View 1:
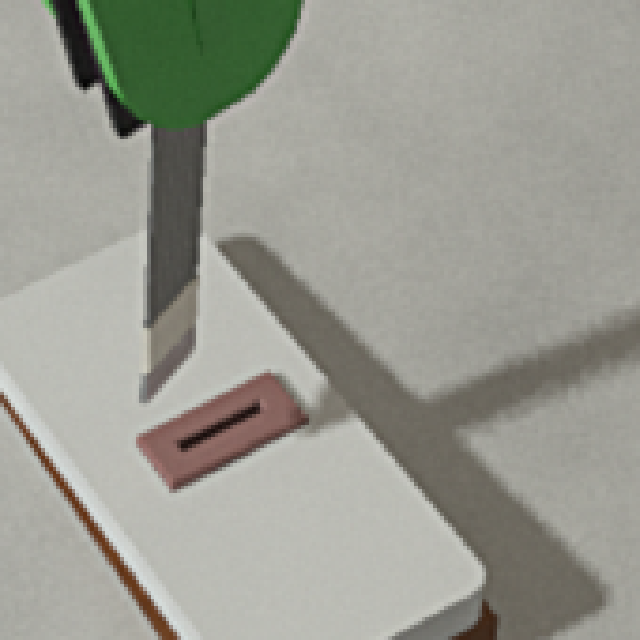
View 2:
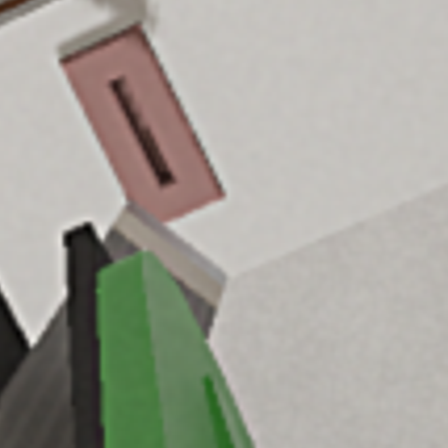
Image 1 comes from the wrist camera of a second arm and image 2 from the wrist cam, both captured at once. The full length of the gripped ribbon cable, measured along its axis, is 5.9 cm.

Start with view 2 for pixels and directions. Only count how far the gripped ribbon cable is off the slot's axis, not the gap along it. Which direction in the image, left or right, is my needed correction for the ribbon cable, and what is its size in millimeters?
Left, 4 mm
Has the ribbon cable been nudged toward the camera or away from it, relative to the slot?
Away from it
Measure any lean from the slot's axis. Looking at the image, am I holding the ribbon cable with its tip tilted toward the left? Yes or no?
No
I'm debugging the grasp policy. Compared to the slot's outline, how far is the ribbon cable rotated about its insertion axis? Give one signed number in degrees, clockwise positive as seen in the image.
-30°
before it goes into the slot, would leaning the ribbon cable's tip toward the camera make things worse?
no
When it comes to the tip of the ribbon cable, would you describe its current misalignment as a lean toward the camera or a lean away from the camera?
Away
